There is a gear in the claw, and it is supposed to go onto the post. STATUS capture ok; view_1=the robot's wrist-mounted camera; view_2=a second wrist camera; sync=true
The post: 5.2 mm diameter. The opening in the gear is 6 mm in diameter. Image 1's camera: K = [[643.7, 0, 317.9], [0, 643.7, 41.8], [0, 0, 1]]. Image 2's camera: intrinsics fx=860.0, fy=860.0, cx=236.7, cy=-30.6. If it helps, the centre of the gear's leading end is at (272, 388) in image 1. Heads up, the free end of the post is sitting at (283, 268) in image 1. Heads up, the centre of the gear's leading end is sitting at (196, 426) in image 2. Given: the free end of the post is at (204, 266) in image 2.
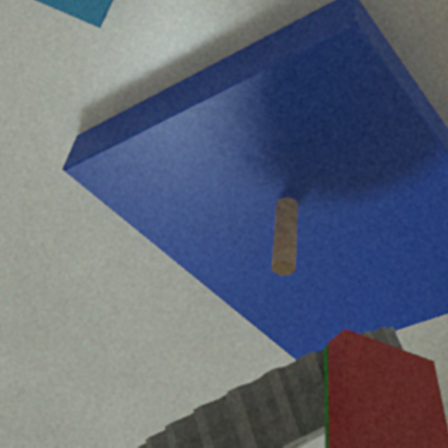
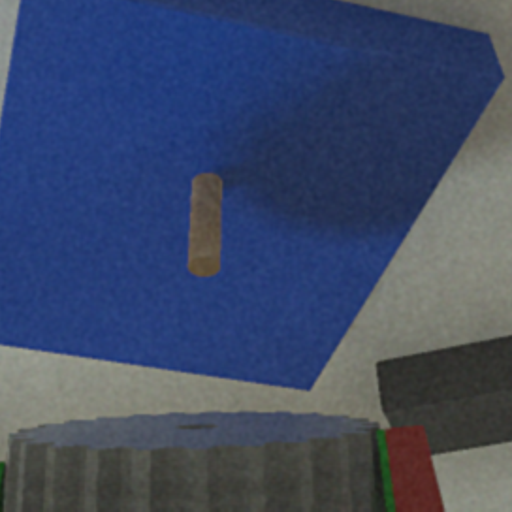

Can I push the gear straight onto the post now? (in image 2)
Not yet. Swing the gear's tail end 3° left and 31° to the near side, pivoting on its leading end. Shift the gear 1 mm to the far side. Then push it straight on.
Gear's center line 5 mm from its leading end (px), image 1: (282, 418)
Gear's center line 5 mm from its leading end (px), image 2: (196, 469)
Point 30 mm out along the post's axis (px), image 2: (196, 466)
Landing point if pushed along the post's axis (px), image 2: (202, 263)
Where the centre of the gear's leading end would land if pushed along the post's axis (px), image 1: (279, 266)
